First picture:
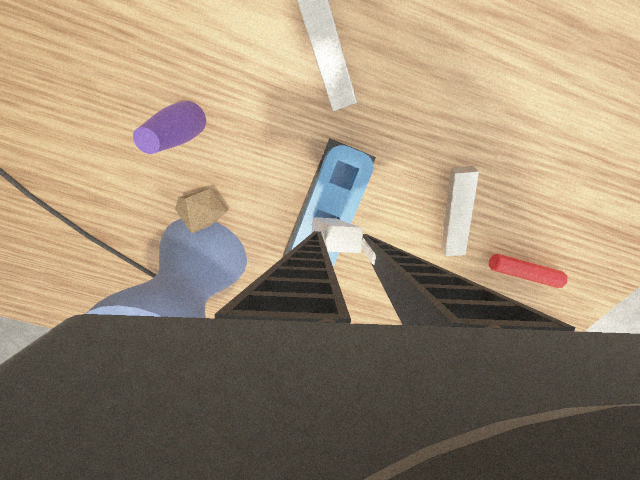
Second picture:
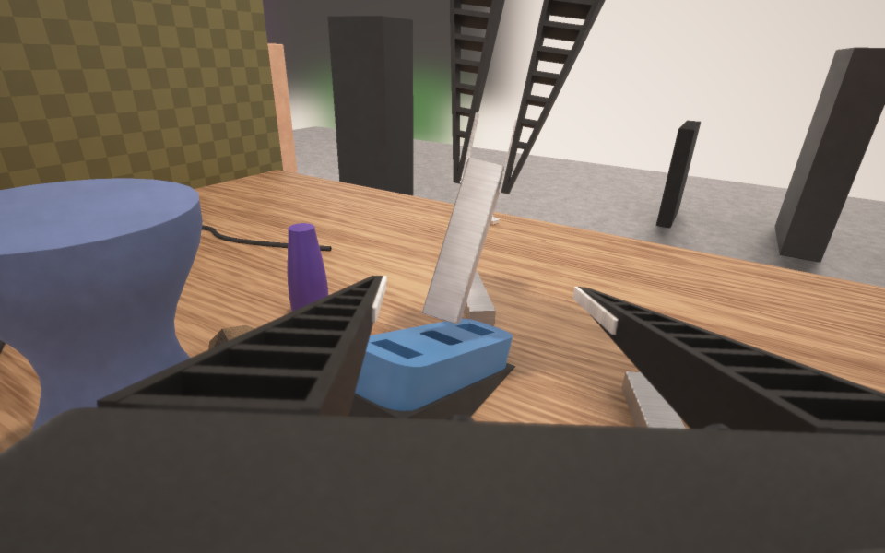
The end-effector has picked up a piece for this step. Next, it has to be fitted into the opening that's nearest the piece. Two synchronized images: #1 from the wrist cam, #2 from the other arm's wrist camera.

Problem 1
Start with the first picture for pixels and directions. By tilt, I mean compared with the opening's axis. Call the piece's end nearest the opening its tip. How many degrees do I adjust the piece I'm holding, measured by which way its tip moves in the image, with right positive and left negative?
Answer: 3°

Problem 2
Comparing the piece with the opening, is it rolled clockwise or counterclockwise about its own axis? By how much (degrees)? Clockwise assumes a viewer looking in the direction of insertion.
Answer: counterclockwise, 17°

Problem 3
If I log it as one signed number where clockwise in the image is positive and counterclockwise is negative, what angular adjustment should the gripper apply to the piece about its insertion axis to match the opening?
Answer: 17°

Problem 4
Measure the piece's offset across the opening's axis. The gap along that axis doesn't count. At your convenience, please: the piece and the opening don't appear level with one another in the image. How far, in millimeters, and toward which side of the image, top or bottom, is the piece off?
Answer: Toward the bottom, 1.5 mm

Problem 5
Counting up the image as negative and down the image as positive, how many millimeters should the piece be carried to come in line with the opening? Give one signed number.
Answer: -1.5 mm

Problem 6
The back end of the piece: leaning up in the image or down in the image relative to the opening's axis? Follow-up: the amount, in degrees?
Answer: up, 8°

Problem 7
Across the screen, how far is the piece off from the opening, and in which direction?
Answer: 2.1 mm to the left

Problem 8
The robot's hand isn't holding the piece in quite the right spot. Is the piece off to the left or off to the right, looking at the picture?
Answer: It's off to the left.

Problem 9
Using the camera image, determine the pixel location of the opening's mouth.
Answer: (325, 221)

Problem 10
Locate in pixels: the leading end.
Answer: (324, 226)

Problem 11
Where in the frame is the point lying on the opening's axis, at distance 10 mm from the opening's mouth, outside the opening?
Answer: (326, 224)

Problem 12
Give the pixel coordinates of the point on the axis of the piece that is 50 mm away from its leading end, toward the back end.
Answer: (333, 232)

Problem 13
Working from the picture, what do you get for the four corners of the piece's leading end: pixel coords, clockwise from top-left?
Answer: (312, 217), (336, 218), (335, 235), (311, 234)

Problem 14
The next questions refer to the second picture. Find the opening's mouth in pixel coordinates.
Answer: (441, 337)

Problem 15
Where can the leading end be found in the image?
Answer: (441, 317)

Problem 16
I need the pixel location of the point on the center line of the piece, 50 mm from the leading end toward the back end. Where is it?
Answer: (468, 228)

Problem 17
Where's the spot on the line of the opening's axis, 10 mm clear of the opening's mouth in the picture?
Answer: (445, 320)

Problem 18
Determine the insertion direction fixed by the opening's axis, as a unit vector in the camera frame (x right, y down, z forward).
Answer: [-0.21, 0.96, 0.15]

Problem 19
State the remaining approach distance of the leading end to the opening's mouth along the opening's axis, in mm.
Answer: 11.0 mm

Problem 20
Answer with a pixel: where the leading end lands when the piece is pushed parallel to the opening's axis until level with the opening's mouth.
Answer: (436, 337)

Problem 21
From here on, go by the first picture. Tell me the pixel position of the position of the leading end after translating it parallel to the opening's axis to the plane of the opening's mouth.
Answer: (323, 223)

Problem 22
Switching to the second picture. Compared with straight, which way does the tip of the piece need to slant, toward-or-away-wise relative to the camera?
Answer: Away from the camera

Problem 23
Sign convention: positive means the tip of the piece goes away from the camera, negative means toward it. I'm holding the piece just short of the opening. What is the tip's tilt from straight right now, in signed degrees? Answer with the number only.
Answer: -8
